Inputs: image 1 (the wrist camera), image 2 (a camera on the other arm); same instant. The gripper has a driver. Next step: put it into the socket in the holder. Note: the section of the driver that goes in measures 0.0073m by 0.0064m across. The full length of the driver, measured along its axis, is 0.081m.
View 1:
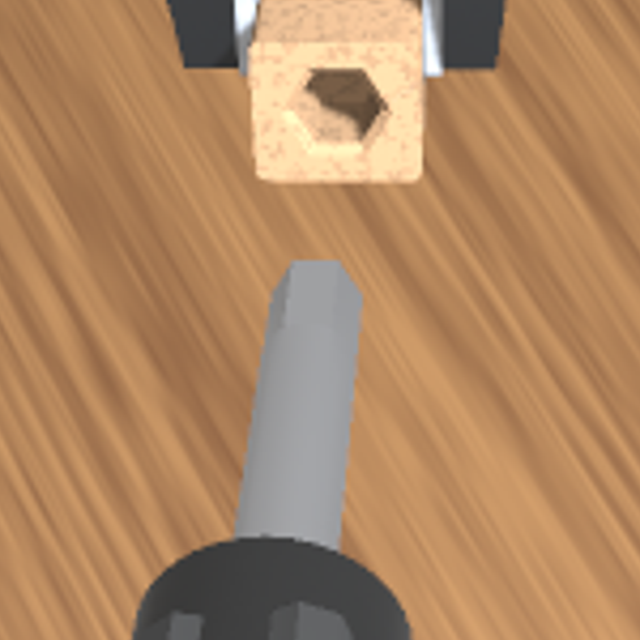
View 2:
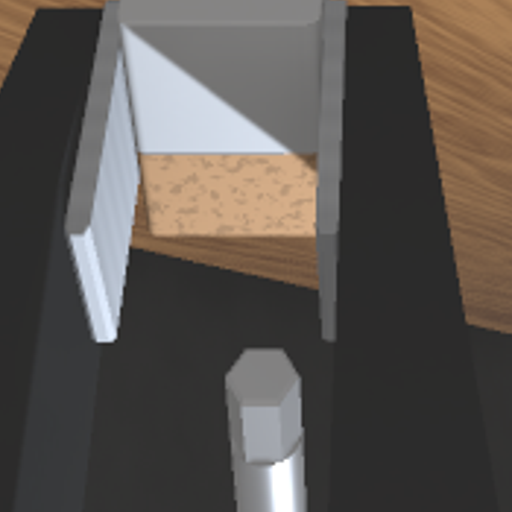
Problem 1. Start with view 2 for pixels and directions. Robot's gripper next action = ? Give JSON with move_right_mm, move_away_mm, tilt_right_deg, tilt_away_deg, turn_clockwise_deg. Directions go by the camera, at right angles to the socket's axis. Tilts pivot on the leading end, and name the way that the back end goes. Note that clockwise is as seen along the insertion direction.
{"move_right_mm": 0.0, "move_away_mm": -0.1, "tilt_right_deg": 1, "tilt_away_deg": 0, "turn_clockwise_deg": 0}
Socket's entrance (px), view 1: (336, 113)
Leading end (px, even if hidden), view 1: (317, 292)
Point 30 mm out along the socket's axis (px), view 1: (317, 294)
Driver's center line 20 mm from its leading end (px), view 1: (298, 441)
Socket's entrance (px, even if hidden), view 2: (244, 170)
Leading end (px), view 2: (262, 374)
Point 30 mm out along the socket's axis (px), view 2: (262, 377)
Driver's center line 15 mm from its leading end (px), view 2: (268, 461)
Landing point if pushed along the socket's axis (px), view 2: (243, 170)
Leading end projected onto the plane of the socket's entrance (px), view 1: (336, 113)
